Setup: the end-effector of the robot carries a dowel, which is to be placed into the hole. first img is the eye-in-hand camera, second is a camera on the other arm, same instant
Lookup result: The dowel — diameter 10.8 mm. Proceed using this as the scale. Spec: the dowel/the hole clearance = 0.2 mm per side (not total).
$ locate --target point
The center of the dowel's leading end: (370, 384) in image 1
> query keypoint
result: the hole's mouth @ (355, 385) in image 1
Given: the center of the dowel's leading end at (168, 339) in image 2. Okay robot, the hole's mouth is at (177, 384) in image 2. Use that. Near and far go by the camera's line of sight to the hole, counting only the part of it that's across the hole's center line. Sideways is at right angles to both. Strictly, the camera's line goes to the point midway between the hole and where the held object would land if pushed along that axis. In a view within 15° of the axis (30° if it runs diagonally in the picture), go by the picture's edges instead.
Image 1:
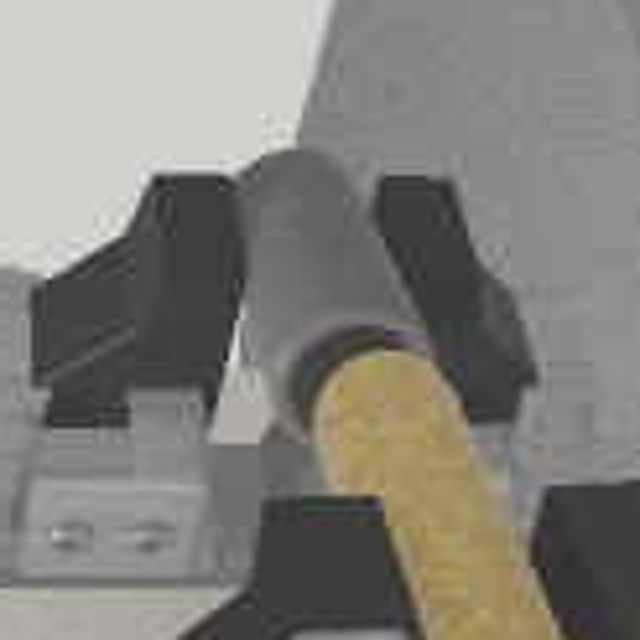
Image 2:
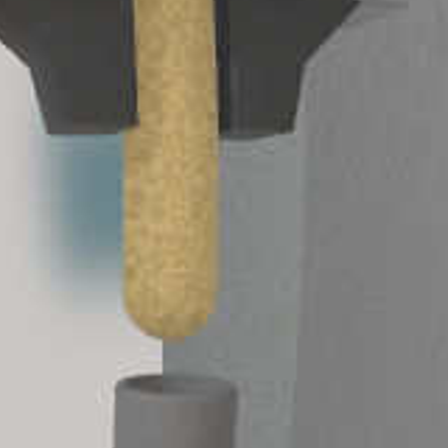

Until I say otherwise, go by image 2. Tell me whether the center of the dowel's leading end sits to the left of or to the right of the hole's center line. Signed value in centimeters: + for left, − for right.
0.11

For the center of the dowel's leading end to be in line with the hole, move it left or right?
right

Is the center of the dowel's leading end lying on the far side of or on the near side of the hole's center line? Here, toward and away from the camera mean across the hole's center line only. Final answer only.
far side

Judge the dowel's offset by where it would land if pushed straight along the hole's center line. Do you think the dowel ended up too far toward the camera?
No

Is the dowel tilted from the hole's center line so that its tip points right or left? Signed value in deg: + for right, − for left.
0
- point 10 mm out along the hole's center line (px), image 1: (382, 457)
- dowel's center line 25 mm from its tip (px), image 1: (451, 597)
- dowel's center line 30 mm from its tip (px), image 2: (168, 70)
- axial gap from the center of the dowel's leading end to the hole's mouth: 0.45 cm
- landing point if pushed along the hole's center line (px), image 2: (167, 379)
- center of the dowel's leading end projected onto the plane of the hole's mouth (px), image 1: (358, 353)
